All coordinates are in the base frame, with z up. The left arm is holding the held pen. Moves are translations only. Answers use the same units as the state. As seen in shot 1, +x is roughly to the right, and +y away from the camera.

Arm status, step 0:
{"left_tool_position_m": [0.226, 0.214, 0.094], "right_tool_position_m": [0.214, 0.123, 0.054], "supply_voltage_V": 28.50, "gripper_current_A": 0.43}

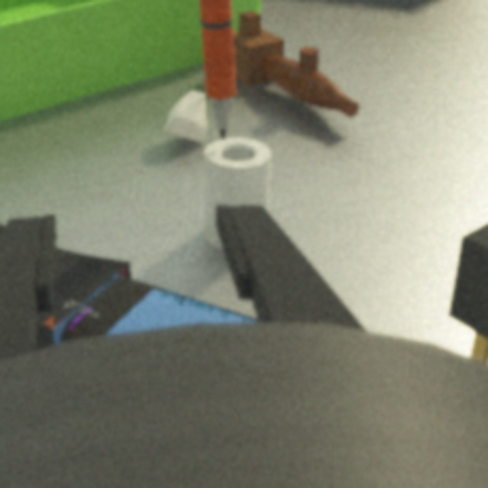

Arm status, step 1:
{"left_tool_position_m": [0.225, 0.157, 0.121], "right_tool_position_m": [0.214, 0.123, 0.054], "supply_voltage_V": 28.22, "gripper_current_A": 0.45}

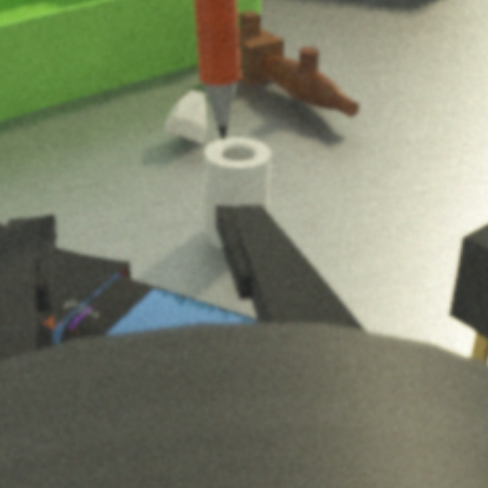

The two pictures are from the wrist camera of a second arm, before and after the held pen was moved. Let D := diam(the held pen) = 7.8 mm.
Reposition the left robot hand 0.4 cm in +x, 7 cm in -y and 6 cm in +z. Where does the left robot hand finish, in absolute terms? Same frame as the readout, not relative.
[0.229, 0.087, 0.181]
